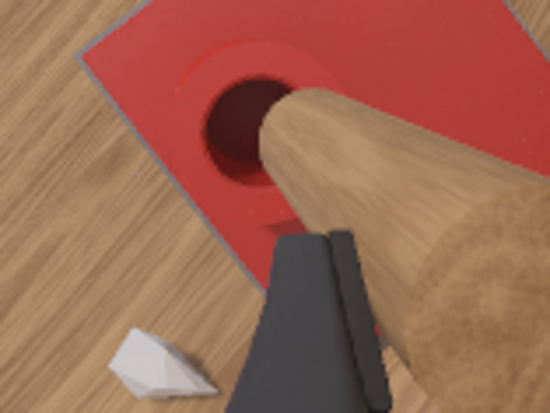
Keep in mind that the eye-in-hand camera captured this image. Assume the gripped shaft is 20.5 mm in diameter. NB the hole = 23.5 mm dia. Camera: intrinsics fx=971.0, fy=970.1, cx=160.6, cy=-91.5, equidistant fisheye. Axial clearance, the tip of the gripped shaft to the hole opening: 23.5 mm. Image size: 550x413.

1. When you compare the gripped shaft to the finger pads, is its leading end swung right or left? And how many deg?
0 degrees
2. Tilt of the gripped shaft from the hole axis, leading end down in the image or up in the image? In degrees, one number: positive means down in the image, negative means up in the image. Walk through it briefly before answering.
Leading end at [312, 142]
50 mm back along its center line: [369, 186]
If it were straight, that would be at [358, 181]
The difference has a component of 5.2 px down in the image
At about 7.15 px/mm, that's 5.2 / 7.15 = 0.7 mm
Its back end leans asin(0.7 / 50) = 1° that way, so its leading end points up in the image
Answer: -1
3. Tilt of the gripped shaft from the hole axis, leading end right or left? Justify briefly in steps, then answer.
Leading end at [312, 142]
50 mm back along its center line: [369, 186]
If it were straight, that would be at [358, 181]
The difference has a component of 11.1 px right
At about 7.18 px/mm, that's 11.1 / 7.18 = 1.5 mm
Its back end leans asin(1.5 / 50) = 2° that way, so its leading end points left
Answer: Left
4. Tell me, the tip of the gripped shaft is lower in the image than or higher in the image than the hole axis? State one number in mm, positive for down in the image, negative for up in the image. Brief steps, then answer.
Leading end at [312, 142], hole at [260, 134]
Gap along the axis ≈ 23.5 mm
Pushed straight in, it lands at [299, 130]
Its miss has a component of 3.4 px up in the image
Scale that way ≈ 4.68 px/mm
Offset = 3.4 / 4.68 = 0.7 mm
Answer: -0.7
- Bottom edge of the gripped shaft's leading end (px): [312, 195]
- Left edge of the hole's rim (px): [205, 134]
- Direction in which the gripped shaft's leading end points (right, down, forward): [0.00, 0.11, 0.99]
